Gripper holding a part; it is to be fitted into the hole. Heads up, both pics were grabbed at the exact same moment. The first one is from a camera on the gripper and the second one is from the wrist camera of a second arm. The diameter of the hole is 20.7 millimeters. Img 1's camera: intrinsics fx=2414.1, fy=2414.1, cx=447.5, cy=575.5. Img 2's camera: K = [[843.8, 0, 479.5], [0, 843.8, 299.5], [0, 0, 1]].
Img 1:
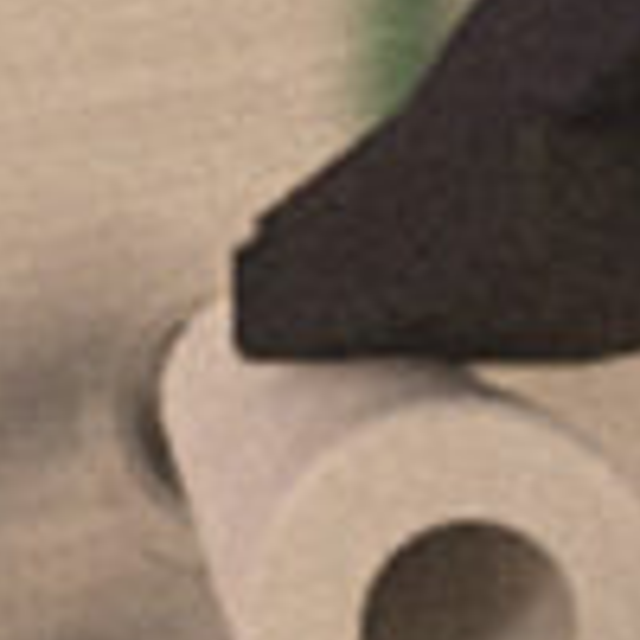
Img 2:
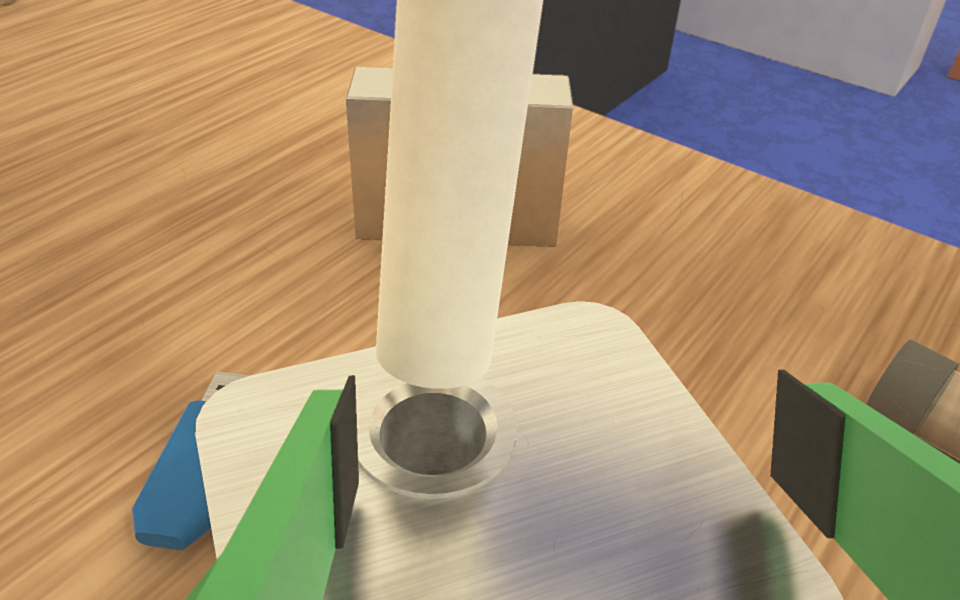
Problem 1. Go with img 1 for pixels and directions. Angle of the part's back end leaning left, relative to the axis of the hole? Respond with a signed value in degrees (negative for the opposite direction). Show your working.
Tip at (277, 399)
50 mm back along its center line: (334, 467)
If it were straight, that would be at (408, 350)
The difference has a component of 71.7 px left
At about 14.12 px/mm, that's 71.7 / 14.12 = 5.1 mm
Its back end leans asin(5.1 / 50) = 6° that way, so its tip points right
Final answer: 6

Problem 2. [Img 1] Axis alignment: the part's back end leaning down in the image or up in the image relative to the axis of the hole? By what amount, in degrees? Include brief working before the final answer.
Tip at (277, 399)
50 mm back along its center line: (334, 467)
If it were straight, that would be at (408, 350)
The difference has a component of 117.1 px down in the image
At about 14.47 px/mm, that's 117.1 / 14.47 = 8.1 mm
Its back end leans asin(8.1 / 50) = 9° that way, so its tip points up in the image
Final answer: 9° down
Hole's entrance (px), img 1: (242, 412)
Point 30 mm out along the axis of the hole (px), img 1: (301, 390)
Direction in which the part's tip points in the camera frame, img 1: [-0.15, -0.17, 0.98]
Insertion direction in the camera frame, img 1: [-0.25, 0.00, 0.97]
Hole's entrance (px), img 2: (433, 425)
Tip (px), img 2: (433, 353)
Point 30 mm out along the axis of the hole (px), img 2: (433, 307)
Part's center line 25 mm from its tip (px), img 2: (446, 226)
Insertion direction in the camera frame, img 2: [-0.04, 0.76, 0.65]
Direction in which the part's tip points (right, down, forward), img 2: [-0.11, 0.86, 0.50]
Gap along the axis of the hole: 19.0 mm
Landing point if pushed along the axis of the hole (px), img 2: (433, 425)
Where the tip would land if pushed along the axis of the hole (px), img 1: (241, 412)
